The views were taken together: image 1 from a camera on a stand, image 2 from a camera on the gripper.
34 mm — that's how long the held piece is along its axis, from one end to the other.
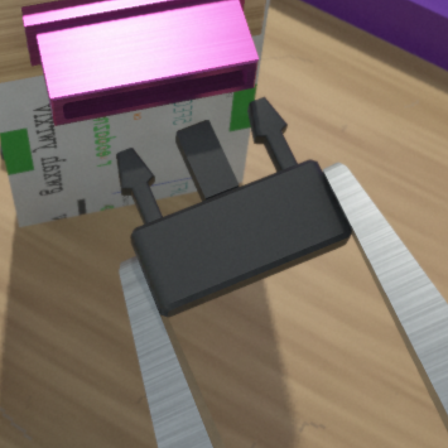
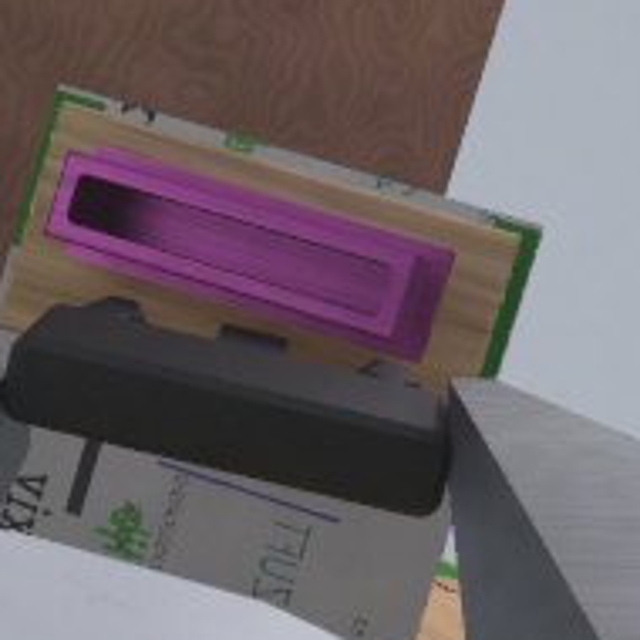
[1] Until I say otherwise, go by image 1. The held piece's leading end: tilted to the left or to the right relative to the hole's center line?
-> Left

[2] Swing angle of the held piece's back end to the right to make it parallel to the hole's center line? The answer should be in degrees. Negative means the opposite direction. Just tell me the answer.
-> -8

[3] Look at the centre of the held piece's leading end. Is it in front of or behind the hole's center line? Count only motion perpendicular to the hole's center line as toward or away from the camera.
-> Behind

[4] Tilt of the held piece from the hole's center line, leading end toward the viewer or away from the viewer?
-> Toward

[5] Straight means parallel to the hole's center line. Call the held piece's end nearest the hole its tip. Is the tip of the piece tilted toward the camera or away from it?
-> toward

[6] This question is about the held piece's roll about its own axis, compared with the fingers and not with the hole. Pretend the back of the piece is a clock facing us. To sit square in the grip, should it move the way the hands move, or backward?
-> It should move backward, 12°.

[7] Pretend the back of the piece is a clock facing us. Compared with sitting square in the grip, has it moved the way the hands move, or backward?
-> It has moved the way the hands move, 12°.

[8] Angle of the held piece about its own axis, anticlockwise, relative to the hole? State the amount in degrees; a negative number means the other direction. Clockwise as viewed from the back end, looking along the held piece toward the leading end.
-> +3

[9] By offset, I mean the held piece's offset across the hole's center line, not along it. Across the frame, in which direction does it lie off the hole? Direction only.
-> right

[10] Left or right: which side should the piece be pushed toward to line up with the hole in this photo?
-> left

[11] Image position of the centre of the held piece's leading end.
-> (191, 129)

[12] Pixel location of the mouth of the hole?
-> (156, 94)

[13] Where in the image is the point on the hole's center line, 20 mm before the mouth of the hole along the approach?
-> (179, 180)

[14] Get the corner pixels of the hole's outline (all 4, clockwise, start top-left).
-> (62, 103), (248, 68), (245, 85), (64, 119)

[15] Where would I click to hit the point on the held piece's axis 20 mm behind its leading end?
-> (230, 214)

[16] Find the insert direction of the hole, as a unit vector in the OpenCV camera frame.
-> [-0.23, -0.83, 0.51]

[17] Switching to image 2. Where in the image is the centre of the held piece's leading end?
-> (251, 352)

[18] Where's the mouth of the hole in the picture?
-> (227, 243)

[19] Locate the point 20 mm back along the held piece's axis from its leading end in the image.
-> (237, 394)

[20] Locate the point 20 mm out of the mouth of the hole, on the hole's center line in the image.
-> (187, 231)

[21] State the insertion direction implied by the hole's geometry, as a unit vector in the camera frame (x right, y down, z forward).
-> [0.17, -0.01, 0.99]

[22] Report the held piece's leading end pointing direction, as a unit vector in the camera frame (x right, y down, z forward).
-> [0.05, -0.21, 0.98]

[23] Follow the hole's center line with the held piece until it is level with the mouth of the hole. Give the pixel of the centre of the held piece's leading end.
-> (256, 352)

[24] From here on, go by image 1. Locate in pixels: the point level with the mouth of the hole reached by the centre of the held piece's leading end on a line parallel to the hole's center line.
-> (187, 116)

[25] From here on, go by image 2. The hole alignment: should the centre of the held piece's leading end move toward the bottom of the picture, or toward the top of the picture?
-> Up

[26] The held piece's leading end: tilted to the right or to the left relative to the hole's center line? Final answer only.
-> Left

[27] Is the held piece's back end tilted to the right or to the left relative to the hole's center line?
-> Right
